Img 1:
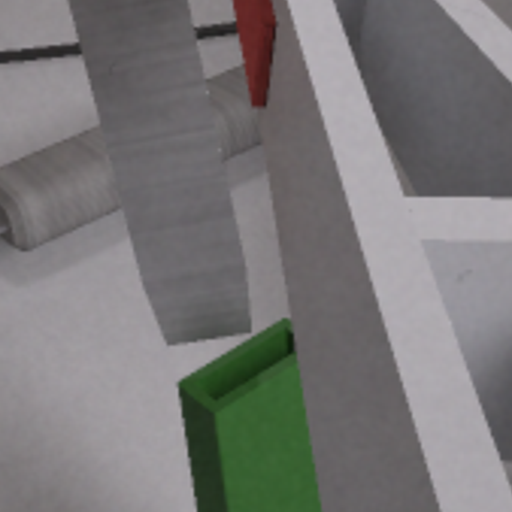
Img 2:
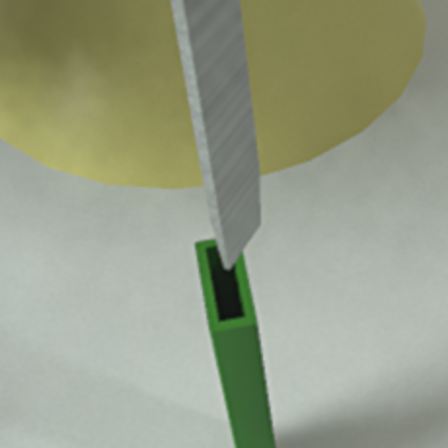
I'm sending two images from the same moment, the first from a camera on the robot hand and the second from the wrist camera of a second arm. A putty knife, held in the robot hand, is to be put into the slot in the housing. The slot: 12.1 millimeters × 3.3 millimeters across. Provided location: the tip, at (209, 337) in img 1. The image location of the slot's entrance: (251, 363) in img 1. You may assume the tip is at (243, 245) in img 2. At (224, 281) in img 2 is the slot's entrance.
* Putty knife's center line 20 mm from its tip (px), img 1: (169, 171)
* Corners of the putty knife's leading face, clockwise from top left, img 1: (166, 341), (251, 328), (252, 332), (167, 346)
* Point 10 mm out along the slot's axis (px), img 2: (214, 224)
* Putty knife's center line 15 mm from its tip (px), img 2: (228, 144)
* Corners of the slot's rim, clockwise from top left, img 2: (204, 247), (231, 242), (246, 317), (218, 322)
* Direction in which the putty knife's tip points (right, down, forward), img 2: [0.05, 0.65, 0.76]
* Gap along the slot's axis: 2.8 mm
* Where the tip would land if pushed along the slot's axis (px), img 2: (245, 261)
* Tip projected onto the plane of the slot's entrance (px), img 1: (212, 360)
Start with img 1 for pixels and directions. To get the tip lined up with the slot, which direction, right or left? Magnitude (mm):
3.8 mm right
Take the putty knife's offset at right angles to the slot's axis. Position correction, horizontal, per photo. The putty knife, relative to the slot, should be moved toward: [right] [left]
Right
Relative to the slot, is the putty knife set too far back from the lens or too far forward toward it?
Too far back from the lens, 0.9 mm.
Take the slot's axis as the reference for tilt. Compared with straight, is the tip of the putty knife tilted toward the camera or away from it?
The tip is tilted 2.8° away from the camera.
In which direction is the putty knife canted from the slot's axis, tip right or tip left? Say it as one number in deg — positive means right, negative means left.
4.4
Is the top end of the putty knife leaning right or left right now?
Left
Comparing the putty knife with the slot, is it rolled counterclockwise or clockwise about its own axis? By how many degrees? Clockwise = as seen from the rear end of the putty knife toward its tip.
35.0° clockwise
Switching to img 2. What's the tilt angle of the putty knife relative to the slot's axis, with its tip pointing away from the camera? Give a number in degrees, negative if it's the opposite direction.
-5.2
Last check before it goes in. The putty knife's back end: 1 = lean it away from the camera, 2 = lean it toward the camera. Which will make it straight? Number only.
2
